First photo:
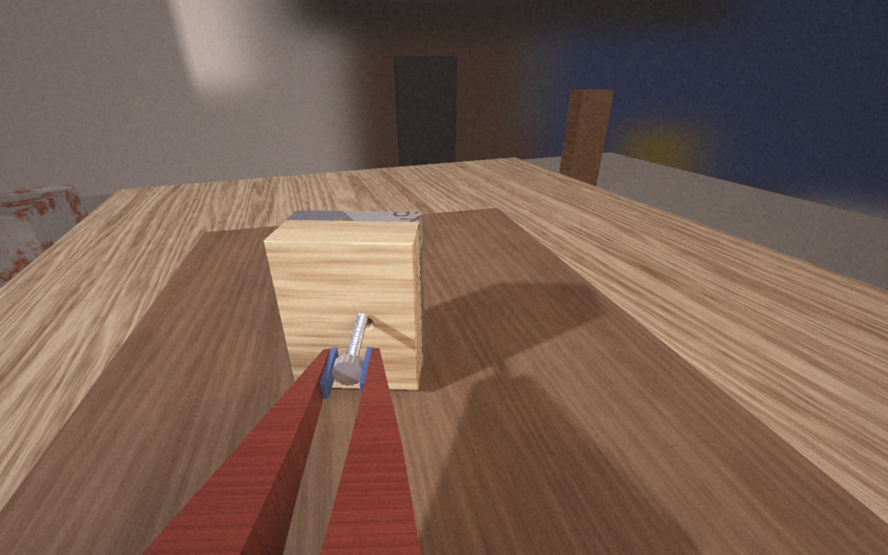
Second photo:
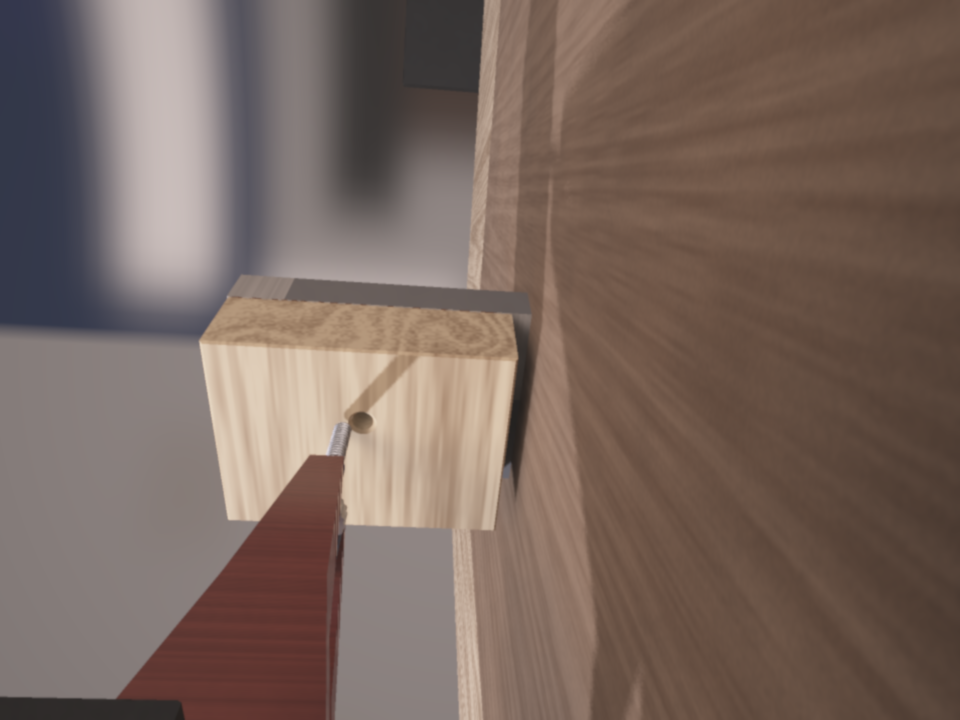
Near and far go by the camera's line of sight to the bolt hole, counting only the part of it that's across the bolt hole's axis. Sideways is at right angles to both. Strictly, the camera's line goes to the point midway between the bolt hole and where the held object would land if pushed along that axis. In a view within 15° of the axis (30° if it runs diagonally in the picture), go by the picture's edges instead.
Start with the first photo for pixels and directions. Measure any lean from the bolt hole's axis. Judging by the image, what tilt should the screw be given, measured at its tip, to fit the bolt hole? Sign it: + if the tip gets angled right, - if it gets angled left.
4°
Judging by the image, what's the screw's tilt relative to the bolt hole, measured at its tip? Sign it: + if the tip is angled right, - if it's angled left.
-4°
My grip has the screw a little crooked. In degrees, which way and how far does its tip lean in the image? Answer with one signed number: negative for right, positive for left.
4°
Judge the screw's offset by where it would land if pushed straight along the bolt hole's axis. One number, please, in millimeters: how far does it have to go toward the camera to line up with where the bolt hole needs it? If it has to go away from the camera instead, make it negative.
-4.4 mm
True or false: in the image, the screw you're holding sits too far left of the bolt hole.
True
